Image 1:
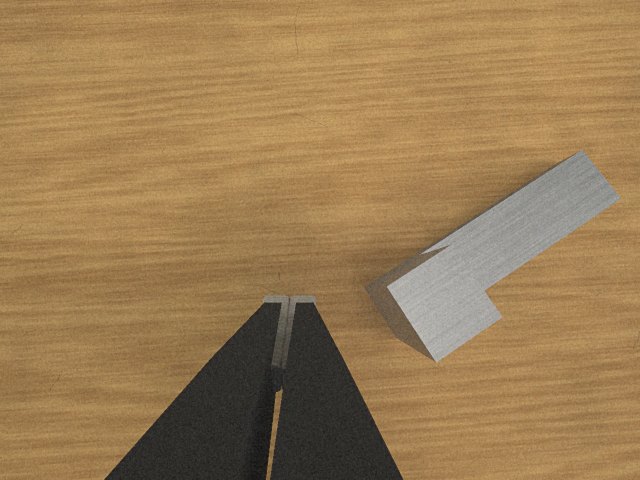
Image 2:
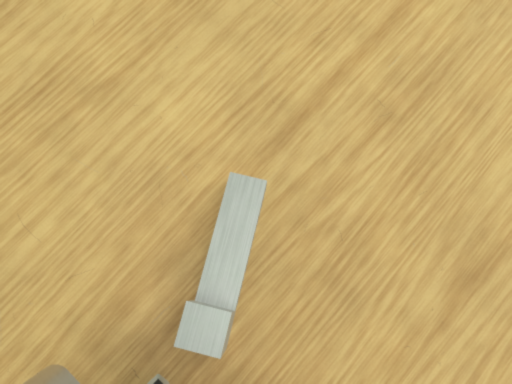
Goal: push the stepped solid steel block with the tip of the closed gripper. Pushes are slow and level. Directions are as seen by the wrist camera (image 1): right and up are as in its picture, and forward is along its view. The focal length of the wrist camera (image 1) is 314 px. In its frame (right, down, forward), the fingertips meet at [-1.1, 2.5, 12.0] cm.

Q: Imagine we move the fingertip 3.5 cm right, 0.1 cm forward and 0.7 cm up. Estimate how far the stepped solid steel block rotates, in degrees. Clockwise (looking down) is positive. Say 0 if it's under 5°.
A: 0
